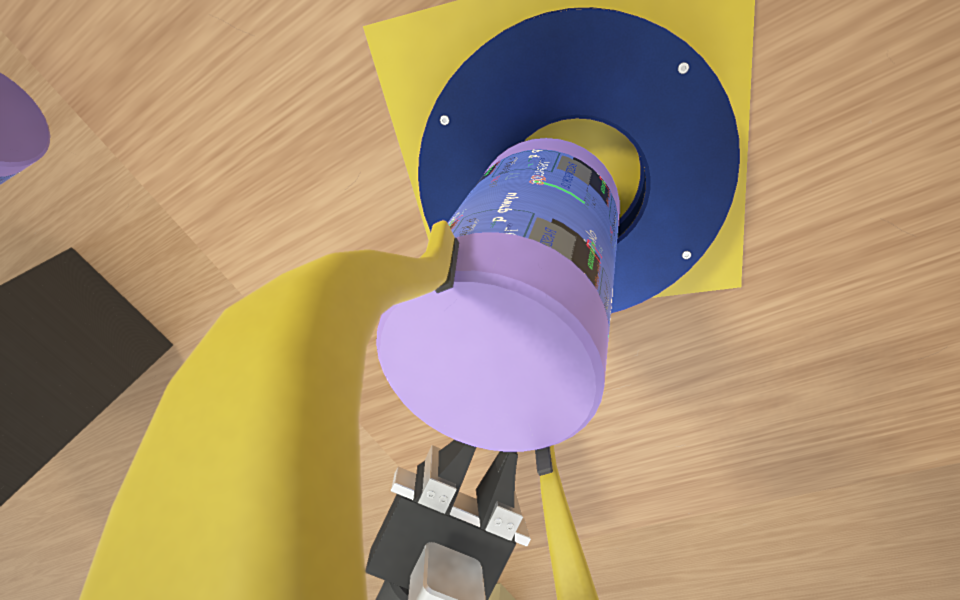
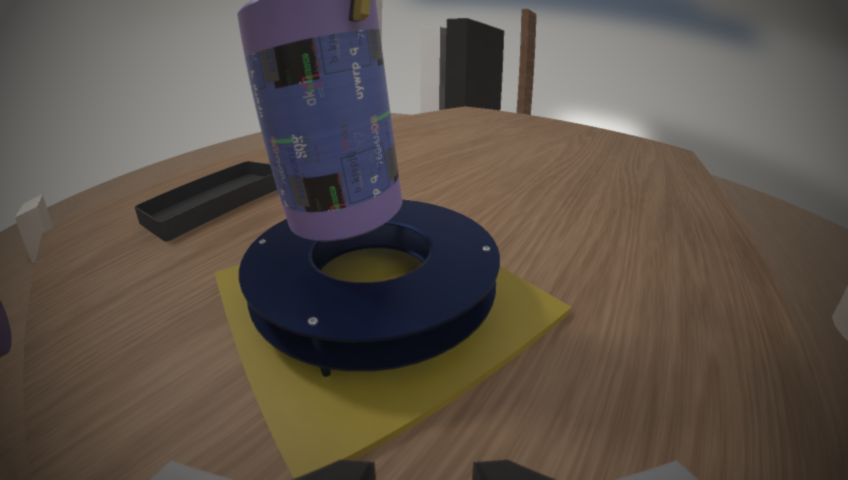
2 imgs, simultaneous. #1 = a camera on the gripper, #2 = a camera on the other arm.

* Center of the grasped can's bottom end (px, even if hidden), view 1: (546, 207)
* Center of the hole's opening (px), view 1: (573, 192)
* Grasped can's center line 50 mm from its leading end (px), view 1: (527, 260)
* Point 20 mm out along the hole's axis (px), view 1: (574, 207)
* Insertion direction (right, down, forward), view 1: [0.13, -0.53, 0.84]
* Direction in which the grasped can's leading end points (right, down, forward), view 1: [0.26, -0.55, 0.79]
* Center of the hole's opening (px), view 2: (370, 246)
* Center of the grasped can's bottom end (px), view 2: (345, 210)
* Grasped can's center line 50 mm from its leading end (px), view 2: (326, 124)
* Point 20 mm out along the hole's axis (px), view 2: (368, 216)
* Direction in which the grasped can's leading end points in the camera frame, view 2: [0.10, 0.83, 0.55]
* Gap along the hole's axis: 25 mm
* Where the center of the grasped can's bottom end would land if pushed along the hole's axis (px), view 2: (349, 250)
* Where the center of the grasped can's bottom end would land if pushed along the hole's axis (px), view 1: (547, 189)
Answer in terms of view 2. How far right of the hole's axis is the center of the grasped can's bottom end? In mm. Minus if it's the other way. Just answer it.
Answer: -13
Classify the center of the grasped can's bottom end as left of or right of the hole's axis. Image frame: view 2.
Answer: Left
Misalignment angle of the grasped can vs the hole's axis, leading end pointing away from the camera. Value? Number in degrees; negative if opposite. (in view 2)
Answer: 4
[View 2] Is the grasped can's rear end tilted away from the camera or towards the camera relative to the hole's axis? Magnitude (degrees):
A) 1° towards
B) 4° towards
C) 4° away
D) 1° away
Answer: B
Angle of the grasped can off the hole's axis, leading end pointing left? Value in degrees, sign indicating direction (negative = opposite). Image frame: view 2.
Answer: -7
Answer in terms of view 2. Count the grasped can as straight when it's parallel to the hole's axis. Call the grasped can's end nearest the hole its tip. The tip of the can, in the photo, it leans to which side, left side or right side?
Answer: right
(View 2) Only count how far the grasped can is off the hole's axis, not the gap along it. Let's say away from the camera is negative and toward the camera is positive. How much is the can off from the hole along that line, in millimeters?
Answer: +2 mm
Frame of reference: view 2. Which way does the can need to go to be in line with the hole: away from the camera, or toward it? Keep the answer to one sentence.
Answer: It needs to go away from the camera.
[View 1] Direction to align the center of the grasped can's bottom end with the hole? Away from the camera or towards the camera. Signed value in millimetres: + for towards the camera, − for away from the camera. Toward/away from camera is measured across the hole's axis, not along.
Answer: -2
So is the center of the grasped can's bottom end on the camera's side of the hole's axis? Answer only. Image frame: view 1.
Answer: Yes
